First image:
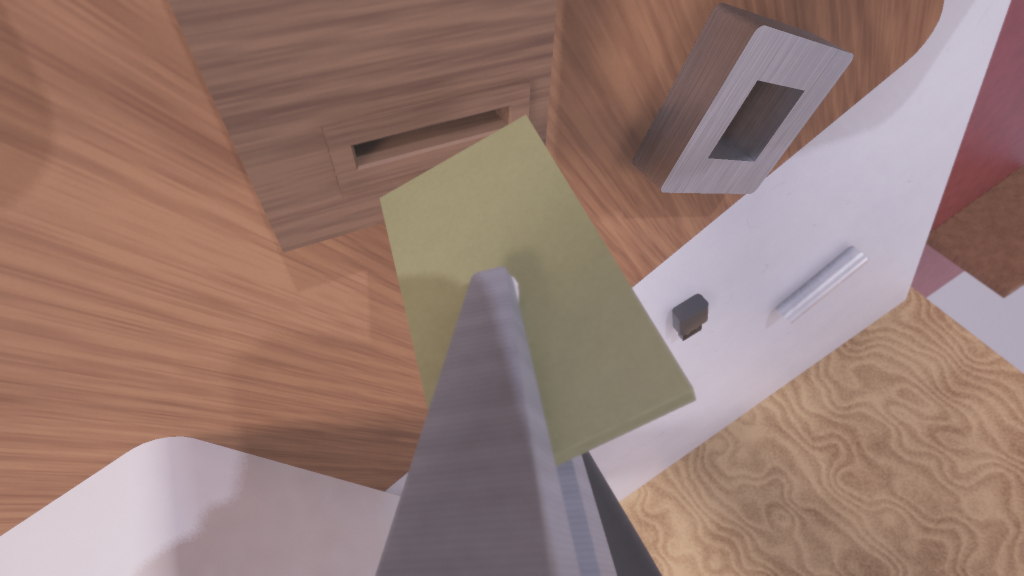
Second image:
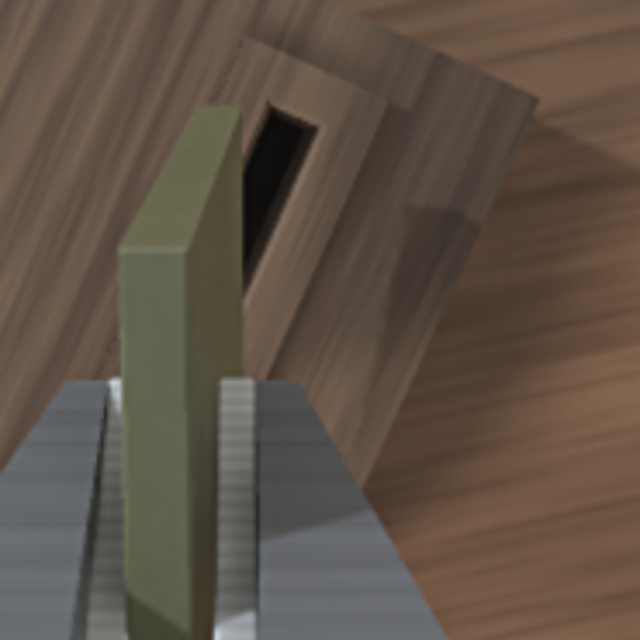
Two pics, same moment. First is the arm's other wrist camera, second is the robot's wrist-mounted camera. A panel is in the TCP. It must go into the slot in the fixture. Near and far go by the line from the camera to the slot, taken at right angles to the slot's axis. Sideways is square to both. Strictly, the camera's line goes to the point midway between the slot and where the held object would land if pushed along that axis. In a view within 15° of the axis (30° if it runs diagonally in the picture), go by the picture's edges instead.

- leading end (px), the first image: (455, 163)
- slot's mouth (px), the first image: (436, 136)
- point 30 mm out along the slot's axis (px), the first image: (508, 241)
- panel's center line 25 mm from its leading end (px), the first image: (496, 264)
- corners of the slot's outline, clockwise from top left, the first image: (354, 146), (510, 107), (509, 127), (359, 167)
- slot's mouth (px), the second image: (221, 287)
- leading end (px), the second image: (221, 296)
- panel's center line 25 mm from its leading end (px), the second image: (199, 382)
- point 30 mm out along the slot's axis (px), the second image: (226, 323)
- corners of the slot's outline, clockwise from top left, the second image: (271, 105), (320, 127), (172, 464), (124, 443)
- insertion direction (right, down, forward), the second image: [-0.02, -0.16, 0.99]
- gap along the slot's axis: 9 mm
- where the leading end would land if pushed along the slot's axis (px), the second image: (220, 287)
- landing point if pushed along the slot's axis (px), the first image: (436, 136)

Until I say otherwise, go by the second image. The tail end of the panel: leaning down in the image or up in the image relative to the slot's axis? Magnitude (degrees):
8° down

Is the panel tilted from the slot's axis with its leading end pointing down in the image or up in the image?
up

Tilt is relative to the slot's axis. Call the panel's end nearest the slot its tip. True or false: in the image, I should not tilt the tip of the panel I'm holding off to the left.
False

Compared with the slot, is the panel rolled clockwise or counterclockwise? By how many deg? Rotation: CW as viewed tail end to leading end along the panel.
24° counterclockwise
